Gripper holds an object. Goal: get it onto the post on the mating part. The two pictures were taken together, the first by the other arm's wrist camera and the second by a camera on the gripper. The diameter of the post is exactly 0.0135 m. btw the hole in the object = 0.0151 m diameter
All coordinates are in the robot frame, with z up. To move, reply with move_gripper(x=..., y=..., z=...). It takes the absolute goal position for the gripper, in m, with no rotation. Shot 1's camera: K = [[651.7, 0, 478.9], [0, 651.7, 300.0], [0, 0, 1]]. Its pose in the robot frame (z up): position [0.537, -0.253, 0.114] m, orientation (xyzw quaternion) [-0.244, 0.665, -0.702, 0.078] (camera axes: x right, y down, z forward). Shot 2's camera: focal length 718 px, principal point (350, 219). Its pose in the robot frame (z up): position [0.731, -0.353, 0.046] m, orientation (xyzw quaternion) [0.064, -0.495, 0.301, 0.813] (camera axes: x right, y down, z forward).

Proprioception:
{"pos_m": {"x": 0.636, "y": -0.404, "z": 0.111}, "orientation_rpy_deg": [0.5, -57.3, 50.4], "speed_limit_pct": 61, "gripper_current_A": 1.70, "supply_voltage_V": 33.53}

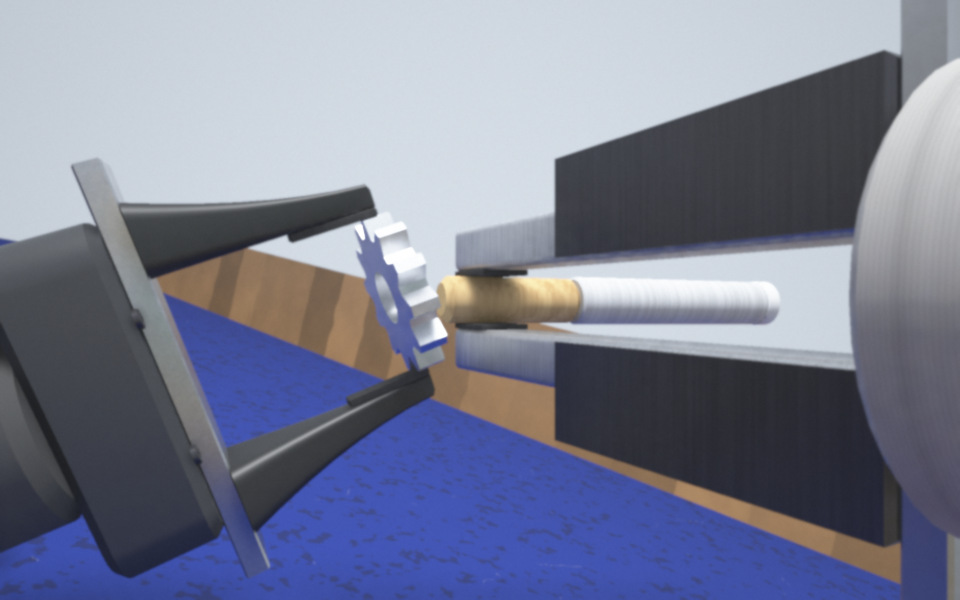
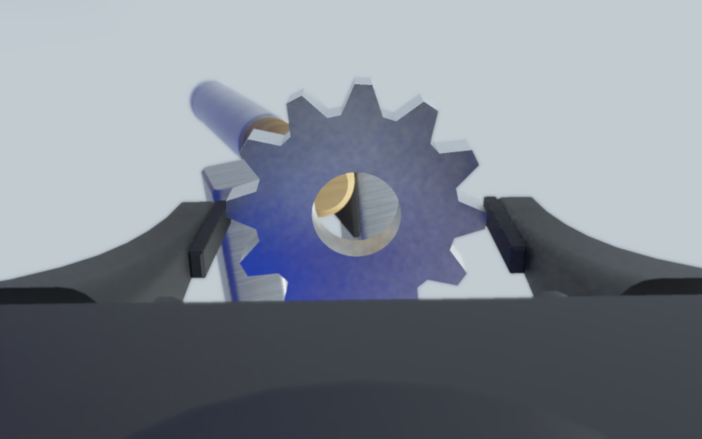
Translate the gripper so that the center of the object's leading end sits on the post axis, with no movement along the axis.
move_gripper(x=0.636, y=-0.405, z=0.108)
